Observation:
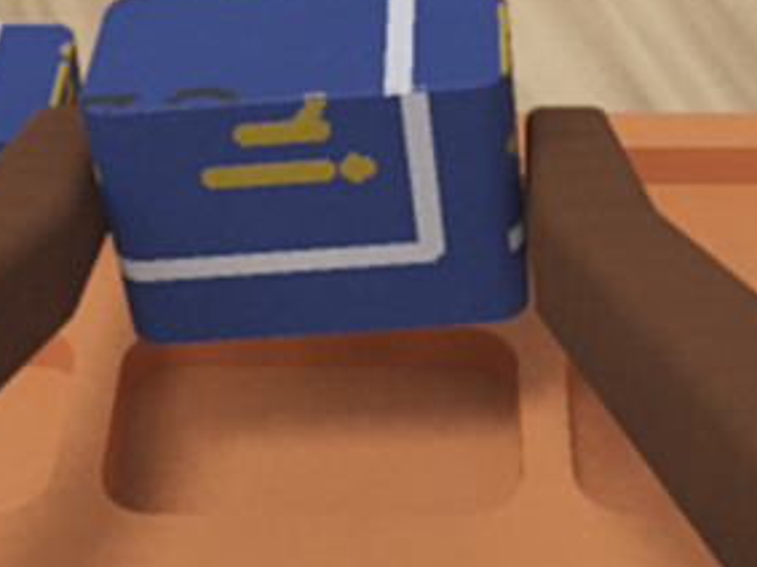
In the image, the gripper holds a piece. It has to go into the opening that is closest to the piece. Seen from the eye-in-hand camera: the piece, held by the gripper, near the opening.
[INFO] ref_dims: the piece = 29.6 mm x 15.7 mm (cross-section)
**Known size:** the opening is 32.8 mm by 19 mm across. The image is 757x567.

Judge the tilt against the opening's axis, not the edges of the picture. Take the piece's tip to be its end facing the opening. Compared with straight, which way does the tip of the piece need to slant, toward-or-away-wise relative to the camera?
Away from the camera
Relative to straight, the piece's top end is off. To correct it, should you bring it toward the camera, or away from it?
toward
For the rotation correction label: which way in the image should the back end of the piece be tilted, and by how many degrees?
Right, 5°
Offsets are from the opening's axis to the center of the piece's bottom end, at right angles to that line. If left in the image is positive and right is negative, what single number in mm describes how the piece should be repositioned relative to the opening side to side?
+2 mm
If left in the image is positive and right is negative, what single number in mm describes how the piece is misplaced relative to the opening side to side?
-2 mm
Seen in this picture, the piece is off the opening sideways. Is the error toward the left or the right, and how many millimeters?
Toward the right, 2 mm
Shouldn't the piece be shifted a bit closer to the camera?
Yes
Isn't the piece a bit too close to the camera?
No
